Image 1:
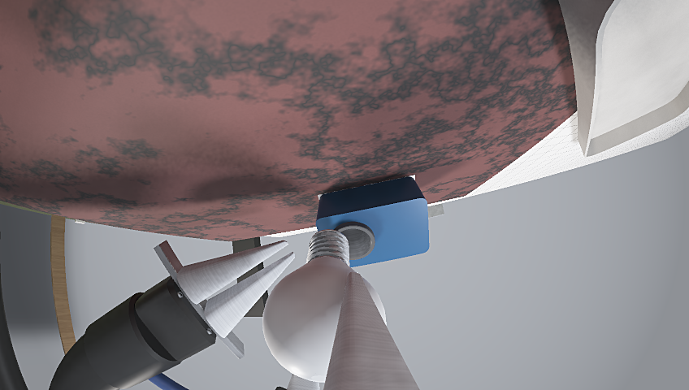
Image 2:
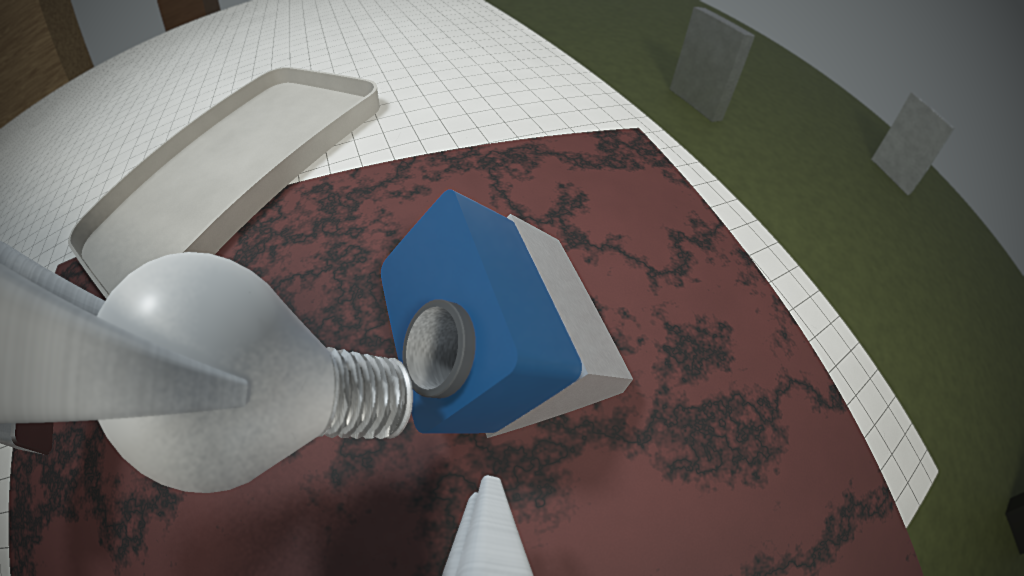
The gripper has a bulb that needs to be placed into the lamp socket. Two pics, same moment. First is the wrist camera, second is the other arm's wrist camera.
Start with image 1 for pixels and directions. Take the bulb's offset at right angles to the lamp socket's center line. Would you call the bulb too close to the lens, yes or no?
Yes
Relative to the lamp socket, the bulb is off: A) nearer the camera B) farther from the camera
A
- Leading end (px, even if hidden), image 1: (329, 243)
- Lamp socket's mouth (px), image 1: (352, 244)
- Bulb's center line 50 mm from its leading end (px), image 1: (325, 306)
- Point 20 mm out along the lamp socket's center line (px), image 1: (353, 263)
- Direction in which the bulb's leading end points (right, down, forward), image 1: [-0.01, -0.48, 0.88]
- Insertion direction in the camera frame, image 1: [-0.01, -0.48, 0.88]
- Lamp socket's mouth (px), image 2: (430, 347)
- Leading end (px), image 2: (391, 398)
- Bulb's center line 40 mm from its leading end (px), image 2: (268, 384)
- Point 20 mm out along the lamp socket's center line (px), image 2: (377, 337)
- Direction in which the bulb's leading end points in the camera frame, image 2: [0.65, 0.23, 0.72]
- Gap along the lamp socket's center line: 10.7 mm
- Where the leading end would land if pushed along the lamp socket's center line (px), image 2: (418, 400)
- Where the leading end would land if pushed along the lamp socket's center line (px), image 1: (329, 233)
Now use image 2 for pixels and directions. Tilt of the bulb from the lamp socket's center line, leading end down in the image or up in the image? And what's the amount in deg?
0°
